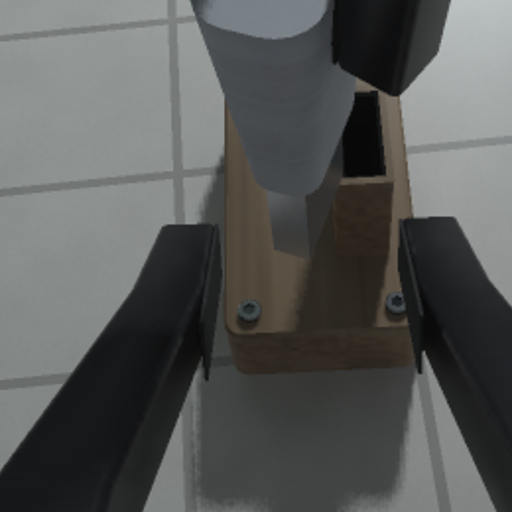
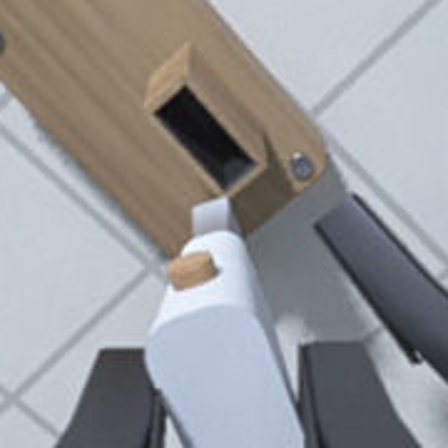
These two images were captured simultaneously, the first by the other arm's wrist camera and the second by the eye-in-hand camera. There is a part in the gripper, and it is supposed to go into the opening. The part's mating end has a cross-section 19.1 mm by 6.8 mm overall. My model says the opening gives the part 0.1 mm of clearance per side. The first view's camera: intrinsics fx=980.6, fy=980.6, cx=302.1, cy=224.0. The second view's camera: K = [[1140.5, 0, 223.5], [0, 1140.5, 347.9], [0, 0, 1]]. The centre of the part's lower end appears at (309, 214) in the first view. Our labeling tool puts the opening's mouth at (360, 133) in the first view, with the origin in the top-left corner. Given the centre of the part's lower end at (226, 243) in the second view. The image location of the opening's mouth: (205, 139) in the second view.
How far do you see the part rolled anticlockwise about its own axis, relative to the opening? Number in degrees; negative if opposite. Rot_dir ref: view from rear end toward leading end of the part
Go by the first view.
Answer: -22
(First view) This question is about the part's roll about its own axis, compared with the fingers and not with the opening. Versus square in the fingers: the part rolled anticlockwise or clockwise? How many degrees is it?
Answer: Anticlockwise, 18 degrees
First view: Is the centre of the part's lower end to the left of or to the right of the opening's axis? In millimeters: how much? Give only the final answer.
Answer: Left, 10 mm
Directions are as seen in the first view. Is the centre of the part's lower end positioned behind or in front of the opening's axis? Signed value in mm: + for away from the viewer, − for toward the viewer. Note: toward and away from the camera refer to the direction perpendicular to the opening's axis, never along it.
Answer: -19
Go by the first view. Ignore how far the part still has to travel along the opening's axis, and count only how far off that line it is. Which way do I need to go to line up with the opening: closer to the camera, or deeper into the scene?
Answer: Deeper into the scene.
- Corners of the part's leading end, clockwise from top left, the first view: (308, 171), (341, 180), (310, 260), (276, 250)
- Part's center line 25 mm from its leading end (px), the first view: (304, 135)
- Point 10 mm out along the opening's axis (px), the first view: (360, 101)
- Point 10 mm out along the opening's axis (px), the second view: (205, 154)
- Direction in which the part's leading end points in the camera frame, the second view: [-0.01, -0.45, 0.89]
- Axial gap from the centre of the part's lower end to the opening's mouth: 0 mm
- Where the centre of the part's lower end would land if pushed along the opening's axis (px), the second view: (226, 242)
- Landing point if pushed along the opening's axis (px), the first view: (309, 216)
